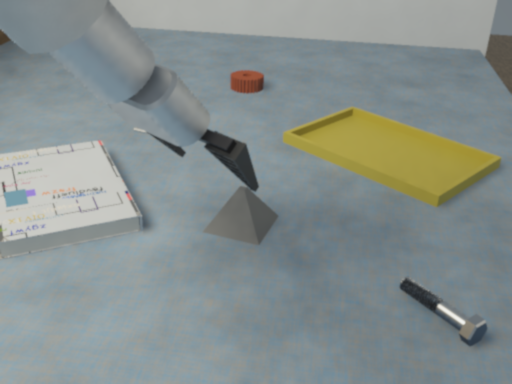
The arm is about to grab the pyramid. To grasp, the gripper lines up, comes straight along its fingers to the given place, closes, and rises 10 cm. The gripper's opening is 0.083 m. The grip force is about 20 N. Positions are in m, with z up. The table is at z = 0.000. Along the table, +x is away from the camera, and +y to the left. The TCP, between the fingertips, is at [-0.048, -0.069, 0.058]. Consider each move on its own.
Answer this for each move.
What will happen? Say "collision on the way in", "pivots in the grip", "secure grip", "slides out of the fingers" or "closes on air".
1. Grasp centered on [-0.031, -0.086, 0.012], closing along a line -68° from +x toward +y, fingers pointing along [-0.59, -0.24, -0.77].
slides out of the fingers
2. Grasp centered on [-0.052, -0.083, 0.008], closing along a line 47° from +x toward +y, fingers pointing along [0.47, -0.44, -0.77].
slides out of the fingers
